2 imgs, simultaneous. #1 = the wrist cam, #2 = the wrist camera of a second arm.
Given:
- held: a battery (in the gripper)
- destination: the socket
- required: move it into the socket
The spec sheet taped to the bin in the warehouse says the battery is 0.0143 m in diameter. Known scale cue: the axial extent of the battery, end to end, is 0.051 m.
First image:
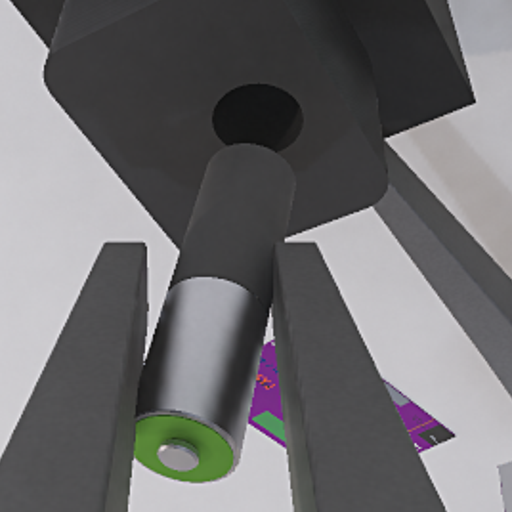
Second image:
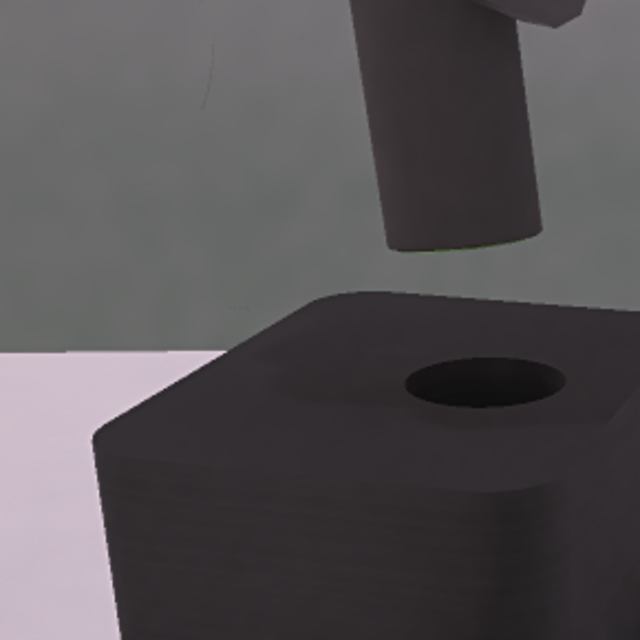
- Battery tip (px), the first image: (251, 177)
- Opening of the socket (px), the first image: (257, 120)
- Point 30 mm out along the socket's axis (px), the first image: (255, 248)
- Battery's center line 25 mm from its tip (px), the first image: (220, 294)
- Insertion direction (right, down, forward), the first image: [0.05, -0.63, 0.78]
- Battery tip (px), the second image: (466, 241)
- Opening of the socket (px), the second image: (485, 381)
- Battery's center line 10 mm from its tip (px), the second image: (450, 131)
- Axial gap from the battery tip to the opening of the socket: 14 mm
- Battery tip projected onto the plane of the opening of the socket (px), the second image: (472, 381)
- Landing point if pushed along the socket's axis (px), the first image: (252, 124)
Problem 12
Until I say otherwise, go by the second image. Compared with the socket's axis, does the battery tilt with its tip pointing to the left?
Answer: No
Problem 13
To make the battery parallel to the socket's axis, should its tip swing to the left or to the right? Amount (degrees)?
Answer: 5° left
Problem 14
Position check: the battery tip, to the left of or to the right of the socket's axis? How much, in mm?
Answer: 1 mm left
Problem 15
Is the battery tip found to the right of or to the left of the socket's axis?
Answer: Left
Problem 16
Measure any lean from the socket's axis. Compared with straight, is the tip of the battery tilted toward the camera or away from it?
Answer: The tip is tilted 7° toward the camera.
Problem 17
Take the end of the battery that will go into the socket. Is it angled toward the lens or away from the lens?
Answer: Toward the lens
